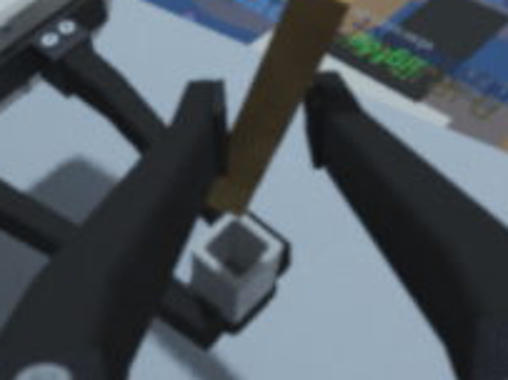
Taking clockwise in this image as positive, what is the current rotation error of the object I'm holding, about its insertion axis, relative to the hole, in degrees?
-23°
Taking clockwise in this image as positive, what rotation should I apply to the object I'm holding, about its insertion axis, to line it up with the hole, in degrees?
+23°
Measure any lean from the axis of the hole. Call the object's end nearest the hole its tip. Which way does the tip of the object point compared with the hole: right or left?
Left
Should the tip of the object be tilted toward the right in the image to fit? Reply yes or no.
yes
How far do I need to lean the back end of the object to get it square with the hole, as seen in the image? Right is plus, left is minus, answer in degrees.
-11°
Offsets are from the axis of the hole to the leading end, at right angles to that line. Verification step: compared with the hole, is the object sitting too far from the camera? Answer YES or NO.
YES
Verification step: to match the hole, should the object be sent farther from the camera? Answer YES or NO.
NO
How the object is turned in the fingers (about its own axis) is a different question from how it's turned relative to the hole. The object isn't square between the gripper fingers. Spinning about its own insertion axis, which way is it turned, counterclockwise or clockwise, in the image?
clockwise
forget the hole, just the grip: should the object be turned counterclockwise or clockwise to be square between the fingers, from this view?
counterclockwise
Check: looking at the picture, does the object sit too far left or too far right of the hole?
Too far left
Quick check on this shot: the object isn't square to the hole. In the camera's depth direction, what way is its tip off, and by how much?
Toward the camera, 8°
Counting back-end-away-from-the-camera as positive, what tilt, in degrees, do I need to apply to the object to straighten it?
-8 degrees
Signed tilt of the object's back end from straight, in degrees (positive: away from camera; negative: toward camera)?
+8°
